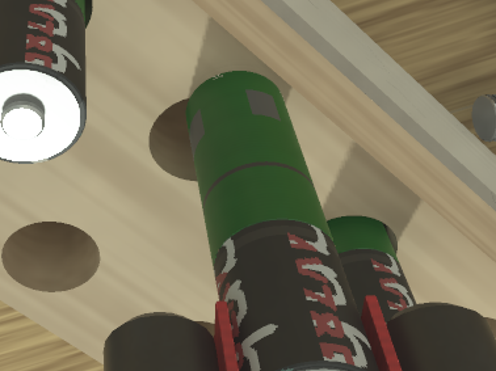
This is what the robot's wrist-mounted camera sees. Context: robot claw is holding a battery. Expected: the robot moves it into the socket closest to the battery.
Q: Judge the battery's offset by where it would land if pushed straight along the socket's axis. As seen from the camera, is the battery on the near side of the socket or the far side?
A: near
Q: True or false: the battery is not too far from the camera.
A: True
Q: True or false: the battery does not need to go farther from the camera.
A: False
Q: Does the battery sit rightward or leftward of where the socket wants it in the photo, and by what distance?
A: Rightward, 5.4 mm
